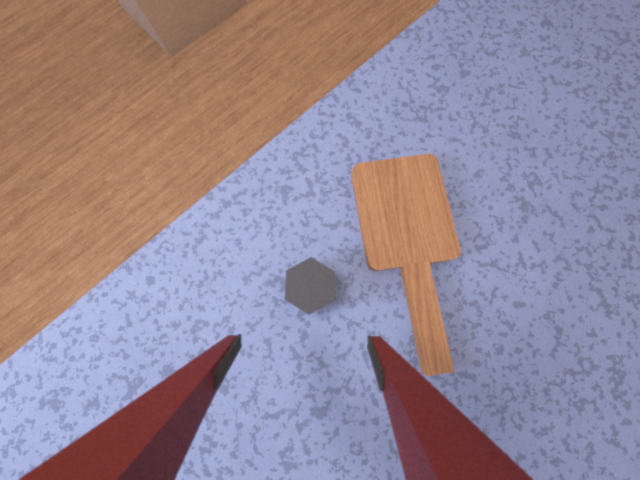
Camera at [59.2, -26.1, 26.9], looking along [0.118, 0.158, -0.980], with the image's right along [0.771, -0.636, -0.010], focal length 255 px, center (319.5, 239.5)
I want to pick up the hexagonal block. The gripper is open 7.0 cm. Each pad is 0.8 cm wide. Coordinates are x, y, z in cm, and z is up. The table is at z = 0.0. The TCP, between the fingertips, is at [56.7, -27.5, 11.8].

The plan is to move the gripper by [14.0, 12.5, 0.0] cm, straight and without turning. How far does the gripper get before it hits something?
All the way

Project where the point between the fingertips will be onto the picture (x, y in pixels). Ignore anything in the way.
[347, 60]

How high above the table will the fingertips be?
11.8 cm
